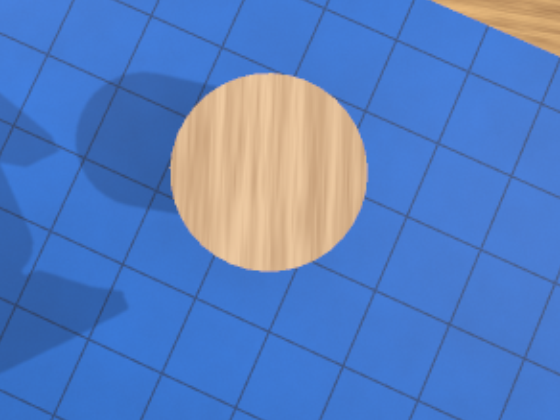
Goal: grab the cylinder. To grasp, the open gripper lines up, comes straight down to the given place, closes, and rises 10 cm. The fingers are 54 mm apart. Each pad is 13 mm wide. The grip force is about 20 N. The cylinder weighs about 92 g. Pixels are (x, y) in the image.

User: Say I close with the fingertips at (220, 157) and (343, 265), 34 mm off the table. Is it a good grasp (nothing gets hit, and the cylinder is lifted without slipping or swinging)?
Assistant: No
